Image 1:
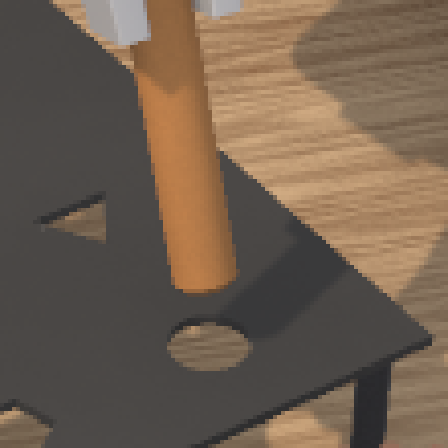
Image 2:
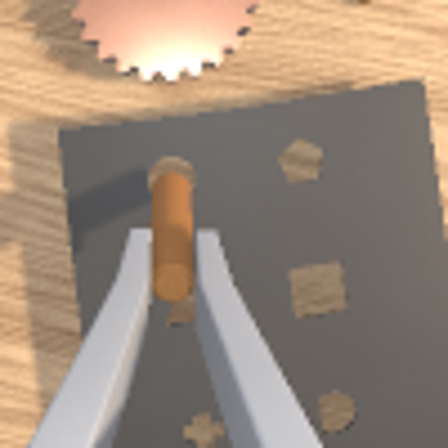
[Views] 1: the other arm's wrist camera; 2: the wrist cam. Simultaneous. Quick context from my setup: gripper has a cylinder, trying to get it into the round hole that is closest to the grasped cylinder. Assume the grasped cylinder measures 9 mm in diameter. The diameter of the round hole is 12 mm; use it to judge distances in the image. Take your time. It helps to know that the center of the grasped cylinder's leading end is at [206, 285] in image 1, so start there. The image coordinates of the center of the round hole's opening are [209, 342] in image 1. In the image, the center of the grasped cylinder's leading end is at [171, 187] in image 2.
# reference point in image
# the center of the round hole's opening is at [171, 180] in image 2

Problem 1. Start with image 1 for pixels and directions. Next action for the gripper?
Swing the cylinder's tail end 10.3 deg to the right and 17.4 deg toward the viewer, pivoting on its tip. Move the cylinder 1.1 mm toward the viewer. Then guide it straight in.
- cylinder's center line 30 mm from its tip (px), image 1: [170, 78]
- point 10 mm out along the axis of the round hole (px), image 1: [210, 287]
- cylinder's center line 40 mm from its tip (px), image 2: [172, 265]
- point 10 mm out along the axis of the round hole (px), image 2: [171, 182]
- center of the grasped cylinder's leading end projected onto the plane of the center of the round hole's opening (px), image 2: [171, 184]
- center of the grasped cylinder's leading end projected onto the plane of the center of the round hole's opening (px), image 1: [205, 337]
